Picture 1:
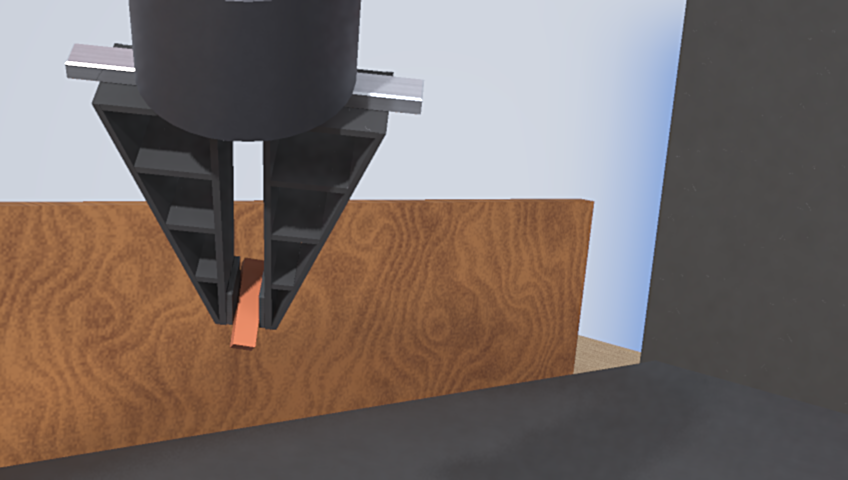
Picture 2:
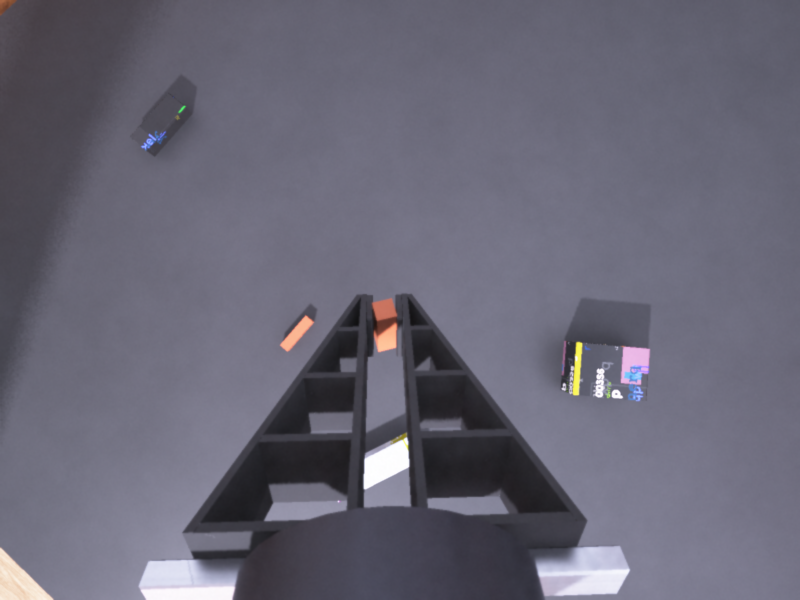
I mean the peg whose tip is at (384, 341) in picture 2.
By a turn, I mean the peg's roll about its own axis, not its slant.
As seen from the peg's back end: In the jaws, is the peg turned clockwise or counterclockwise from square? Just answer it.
counterclockwise
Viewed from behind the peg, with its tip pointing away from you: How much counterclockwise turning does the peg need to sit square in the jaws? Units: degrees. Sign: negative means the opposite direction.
-13.7
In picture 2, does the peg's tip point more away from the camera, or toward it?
away
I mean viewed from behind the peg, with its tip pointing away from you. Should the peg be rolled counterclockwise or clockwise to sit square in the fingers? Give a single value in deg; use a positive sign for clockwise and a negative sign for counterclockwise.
13.7
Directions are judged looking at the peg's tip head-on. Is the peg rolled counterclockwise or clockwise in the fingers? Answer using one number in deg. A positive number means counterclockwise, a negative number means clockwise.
-13.7
